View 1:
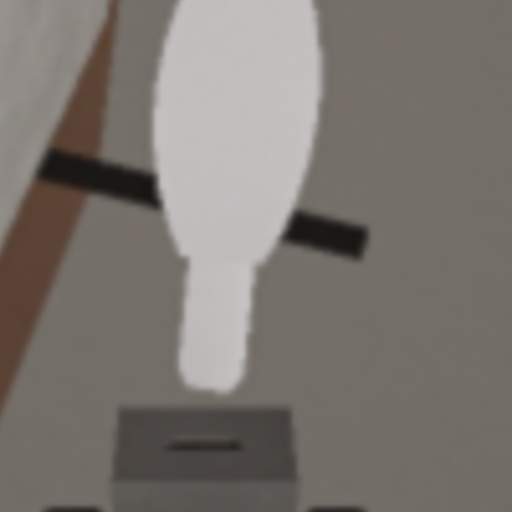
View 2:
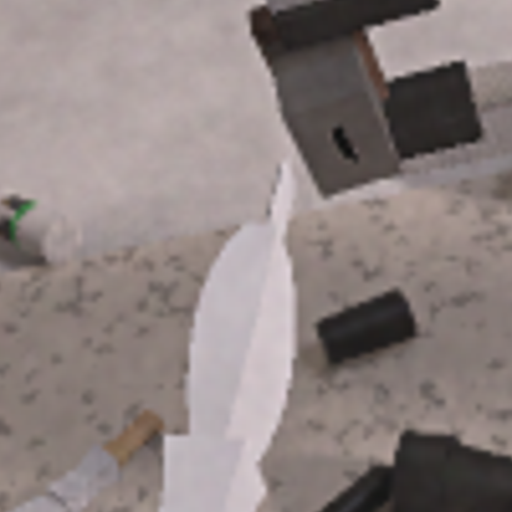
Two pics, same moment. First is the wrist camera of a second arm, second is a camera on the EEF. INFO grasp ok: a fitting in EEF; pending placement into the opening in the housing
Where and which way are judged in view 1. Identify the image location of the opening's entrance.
(204, 442)
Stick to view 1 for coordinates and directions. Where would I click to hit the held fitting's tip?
(208, 388)
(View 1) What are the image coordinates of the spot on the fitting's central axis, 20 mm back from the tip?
(228, 199)
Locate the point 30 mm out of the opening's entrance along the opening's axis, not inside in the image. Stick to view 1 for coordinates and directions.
(204, 165)
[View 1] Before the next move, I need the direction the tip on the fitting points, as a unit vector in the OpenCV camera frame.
[-0.10, 0.99, 0.07]
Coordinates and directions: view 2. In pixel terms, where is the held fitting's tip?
(288, 167)
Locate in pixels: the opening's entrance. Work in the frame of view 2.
(343, 146)
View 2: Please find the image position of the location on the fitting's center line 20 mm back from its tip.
(261, 280)
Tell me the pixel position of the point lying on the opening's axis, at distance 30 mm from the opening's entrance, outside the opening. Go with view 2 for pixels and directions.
(388, 322)
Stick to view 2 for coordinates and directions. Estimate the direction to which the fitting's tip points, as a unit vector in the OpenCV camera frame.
[0.22, -0.67, 0.71]
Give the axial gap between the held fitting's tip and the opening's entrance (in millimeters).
0.8
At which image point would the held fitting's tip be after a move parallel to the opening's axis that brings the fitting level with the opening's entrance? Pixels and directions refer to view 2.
(287, 163)
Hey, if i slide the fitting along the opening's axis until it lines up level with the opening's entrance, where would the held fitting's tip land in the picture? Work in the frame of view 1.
(208, 395)
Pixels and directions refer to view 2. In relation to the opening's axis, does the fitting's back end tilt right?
No
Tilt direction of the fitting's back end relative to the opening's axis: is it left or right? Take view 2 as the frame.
Left
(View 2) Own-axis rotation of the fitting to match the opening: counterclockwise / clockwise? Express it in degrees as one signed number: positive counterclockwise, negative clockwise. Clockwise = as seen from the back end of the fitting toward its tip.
+7
